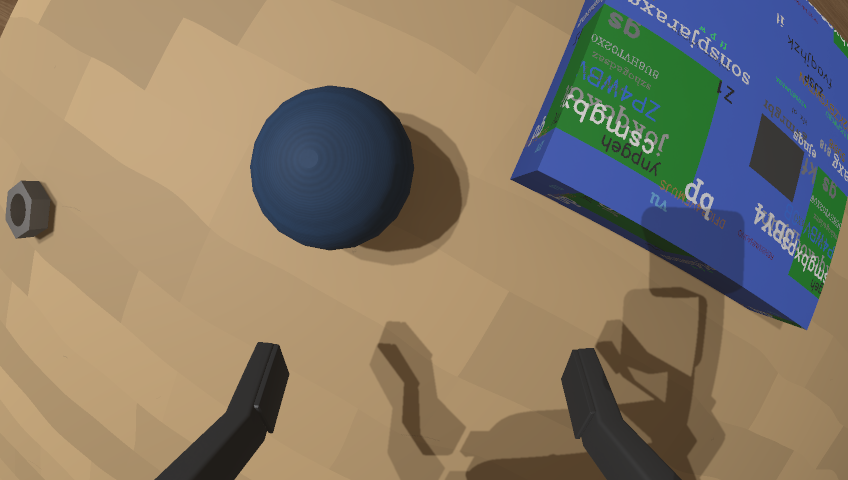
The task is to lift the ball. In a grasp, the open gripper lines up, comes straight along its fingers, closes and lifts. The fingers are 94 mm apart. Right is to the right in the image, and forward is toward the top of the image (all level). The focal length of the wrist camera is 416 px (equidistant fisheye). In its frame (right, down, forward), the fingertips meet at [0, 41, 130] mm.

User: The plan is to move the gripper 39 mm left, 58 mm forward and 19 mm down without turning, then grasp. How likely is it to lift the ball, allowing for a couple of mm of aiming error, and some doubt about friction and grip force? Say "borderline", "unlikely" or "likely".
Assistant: borderline

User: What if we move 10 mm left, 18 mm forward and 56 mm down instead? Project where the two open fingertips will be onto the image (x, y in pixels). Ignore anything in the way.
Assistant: [303, 277] and [509, 282]

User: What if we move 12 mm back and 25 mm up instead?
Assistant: [262, 426] and [587, 432]

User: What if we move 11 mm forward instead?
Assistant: [282, 329] and [568, 334]

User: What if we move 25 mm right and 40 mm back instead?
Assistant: [364, 463] and [615, 454]

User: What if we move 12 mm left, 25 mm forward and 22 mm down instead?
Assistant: [271, 274] and [521, 280]

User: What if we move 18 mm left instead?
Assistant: [238, 355] and [515, 367]

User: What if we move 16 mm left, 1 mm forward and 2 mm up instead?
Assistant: [241, 355] and [522, 366]
